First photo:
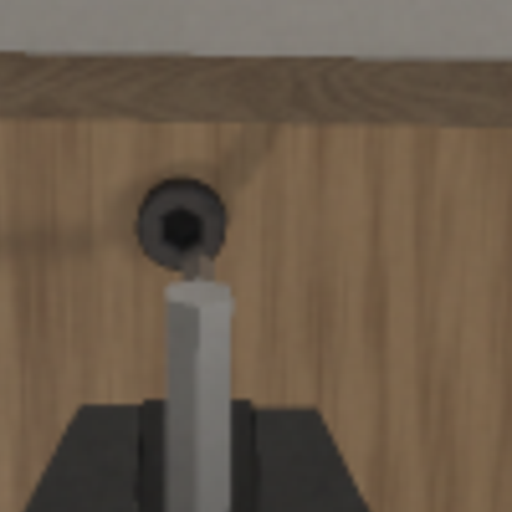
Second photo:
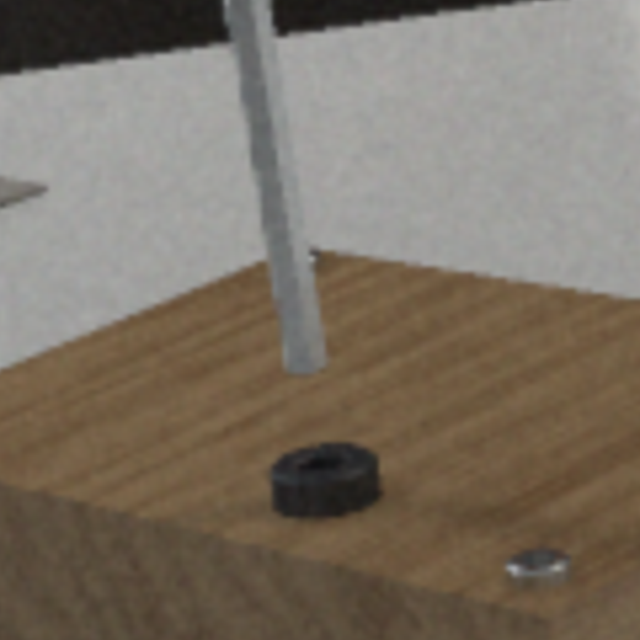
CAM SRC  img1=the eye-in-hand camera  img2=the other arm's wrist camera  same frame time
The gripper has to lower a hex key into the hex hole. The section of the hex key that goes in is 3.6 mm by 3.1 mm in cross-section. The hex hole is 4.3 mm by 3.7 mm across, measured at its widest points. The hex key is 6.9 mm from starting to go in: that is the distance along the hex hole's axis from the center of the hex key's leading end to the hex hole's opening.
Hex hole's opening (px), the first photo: (181, 230)
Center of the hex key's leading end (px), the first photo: (198, 270)
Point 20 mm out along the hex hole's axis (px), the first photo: (168, 306)
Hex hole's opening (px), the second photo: (322, 460)
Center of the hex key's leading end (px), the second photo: (307, 369)
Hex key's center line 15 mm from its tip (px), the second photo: (277, 190)
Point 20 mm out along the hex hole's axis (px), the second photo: (290, 222)
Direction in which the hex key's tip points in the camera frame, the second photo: [0.18, 0.94, 0.28]
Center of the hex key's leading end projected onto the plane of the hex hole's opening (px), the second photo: (317, 450)
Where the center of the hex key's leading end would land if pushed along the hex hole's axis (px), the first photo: (201, 246)
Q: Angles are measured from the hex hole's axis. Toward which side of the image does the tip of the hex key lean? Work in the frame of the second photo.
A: Right
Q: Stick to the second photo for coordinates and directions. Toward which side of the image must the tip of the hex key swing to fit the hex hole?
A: Left
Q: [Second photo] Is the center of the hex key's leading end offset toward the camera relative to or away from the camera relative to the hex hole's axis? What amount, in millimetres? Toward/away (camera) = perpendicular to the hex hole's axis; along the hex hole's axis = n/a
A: 3 mm away
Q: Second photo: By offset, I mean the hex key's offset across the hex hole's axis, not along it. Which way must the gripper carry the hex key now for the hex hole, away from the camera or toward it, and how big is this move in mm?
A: Toward the camera, 3 mm.
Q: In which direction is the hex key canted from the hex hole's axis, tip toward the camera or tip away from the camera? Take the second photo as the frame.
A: Toward
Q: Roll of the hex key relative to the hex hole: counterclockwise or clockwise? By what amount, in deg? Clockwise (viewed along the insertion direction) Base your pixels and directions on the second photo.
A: Hard to tell from this view: somewhere between 21° clockwise and 12° counterclockwise. A closer look or another angle would help.
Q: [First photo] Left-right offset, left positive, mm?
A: -2 mm
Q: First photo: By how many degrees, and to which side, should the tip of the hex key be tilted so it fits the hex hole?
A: 2° to the right
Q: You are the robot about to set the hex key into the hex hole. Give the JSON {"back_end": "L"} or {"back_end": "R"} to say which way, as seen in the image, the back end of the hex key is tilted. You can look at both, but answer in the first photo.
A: {"back_end": "R"}
